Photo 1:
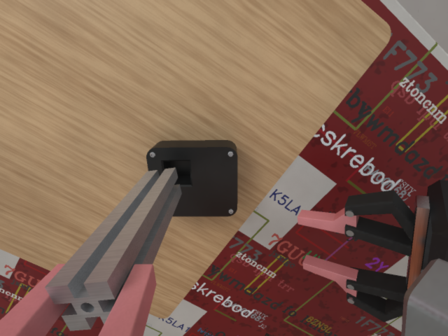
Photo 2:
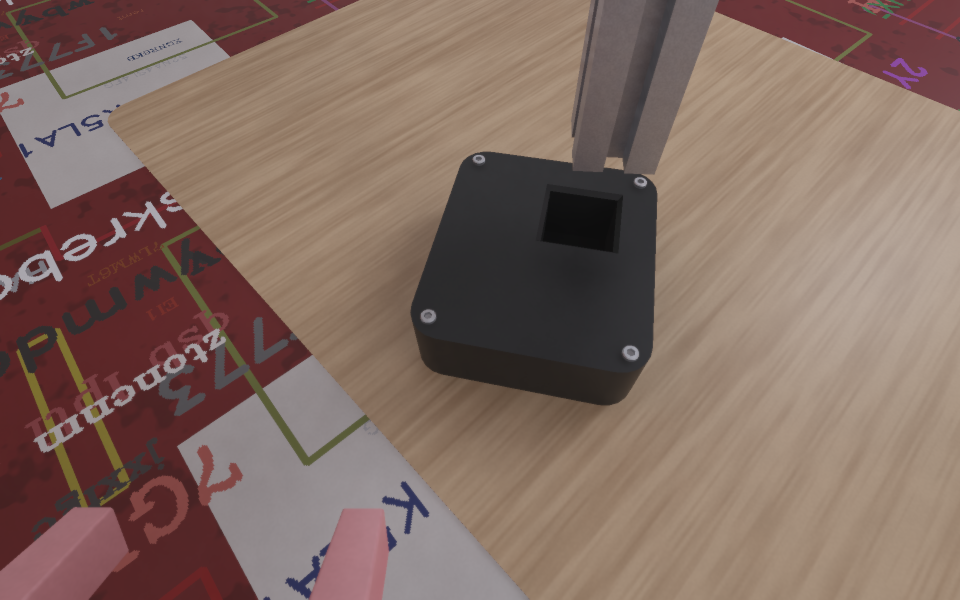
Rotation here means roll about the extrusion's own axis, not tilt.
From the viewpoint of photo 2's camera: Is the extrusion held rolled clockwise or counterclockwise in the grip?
Counterclockwise
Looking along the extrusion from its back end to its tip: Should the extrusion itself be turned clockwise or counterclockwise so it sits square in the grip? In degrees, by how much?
Clockwise, 8°
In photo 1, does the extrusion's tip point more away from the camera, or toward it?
Away
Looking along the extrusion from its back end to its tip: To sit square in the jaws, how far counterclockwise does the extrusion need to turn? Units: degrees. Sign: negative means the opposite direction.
-8
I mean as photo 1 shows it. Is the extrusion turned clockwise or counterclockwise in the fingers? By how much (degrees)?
Counterclockwise, 8°
